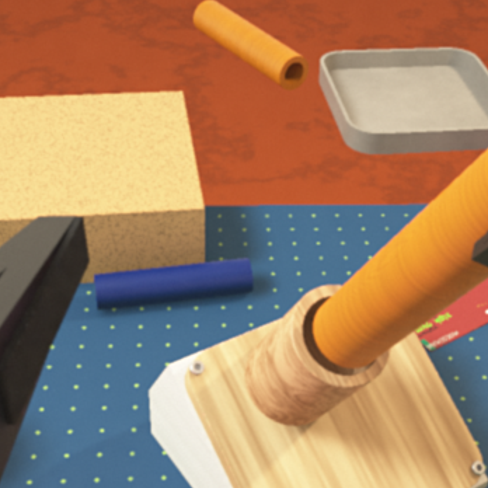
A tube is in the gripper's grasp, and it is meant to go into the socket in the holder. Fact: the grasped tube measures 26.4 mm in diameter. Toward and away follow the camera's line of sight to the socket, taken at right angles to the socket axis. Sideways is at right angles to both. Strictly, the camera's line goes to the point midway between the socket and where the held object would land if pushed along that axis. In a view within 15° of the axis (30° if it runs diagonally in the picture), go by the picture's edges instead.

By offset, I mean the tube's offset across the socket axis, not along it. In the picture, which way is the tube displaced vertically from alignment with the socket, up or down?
Down
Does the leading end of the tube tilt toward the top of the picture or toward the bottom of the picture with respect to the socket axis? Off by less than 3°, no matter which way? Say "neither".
neither
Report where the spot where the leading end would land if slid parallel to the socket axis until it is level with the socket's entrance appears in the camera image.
[340, 339]
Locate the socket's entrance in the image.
[341, 334]
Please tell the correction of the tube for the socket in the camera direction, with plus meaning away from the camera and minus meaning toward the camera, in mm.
+2 mm
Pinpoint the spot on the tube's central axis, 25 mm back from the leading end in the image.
[378, 307]
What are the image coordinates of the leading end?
[348, 332]
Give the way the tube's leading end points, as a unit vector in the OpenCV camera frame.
[-0.35, 0.38, 0.85]
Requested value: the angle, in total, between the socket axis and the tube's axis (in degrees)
0°
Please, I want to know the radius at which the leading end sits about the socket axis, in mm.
2 mm
